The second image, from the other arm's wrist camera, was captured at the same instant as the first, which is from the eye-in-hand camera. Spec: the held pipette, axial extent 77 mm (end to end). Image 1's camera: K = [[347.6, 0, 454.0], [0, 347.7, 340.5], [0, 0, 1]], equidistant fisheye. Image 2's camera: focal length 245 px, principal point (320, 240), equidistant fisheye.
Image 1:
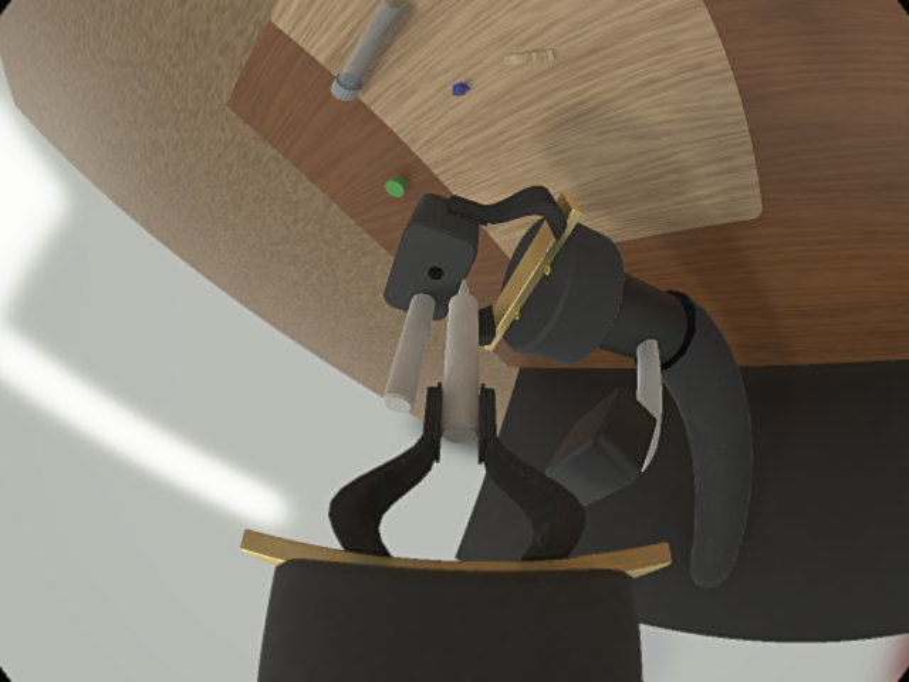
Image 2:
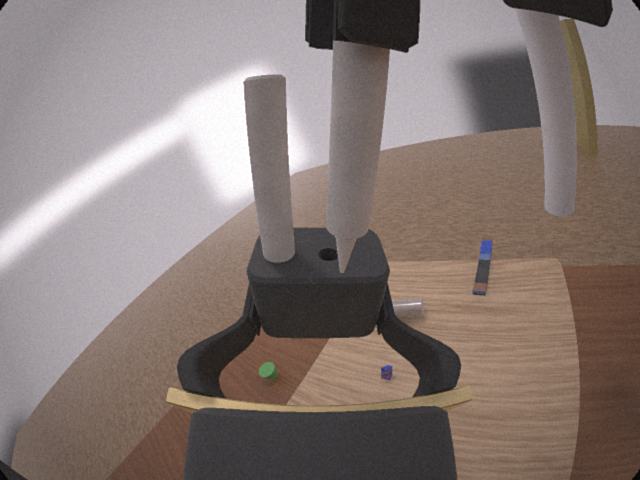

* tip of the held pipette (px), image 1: (464, 280)
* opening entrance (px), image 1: (435, 273)
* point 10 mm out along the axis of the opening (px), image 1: (432, 286)
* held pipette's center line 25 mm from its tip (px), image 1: (463, 317)
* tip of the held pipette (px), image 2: (342, 271)
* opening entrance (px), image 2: (328, 254)
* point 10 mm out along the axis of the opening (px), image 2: (329, 231)
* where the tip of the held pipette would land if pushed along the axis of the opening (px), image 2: (341, 278)
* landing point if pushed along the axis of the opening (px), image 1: (464, 276)

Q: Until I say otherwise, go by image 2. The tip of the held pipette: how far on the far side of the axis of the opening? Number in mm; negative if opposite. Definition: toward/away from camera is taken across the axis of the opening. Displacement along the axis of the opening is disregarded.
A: -12.2

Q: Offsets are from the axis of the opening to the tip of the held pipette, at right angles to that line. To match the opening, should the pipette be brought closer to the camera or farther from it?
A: Farther

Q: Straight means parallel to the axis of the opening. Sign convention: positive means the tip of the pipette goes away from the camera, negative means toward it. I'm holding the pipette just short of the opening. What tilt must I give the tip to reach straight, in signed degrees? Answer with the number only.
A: -3

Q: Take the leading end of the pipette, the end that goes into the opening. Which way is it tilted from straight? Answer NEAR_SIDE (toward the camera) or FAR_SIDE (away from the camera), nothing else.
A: FAR_SIDE

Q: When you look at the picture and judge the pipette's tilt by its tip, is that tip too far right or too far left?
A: The tip is too far left.

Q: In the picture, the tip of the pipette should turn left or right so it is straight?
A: right

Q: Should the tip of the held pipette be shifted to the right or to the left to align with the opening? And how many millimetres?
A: left, 4.8 mm

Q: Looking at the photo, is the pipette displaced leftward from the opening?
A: No
